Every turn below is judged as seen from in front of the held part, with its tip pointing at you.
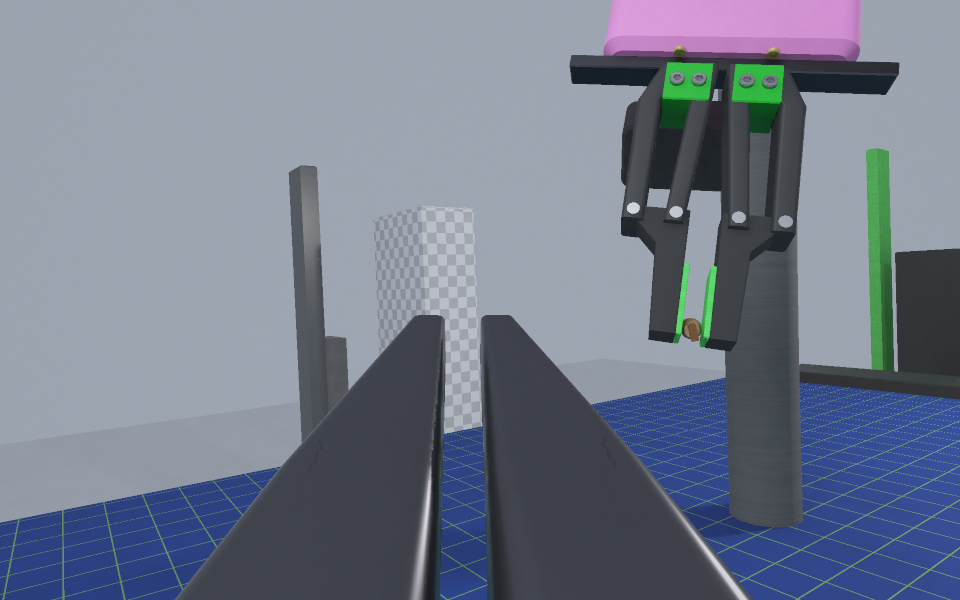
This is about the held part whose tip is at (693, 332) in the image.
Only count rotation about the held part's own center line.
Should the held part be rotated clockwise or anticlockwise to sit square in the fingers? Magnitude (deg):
clockwise, 19°
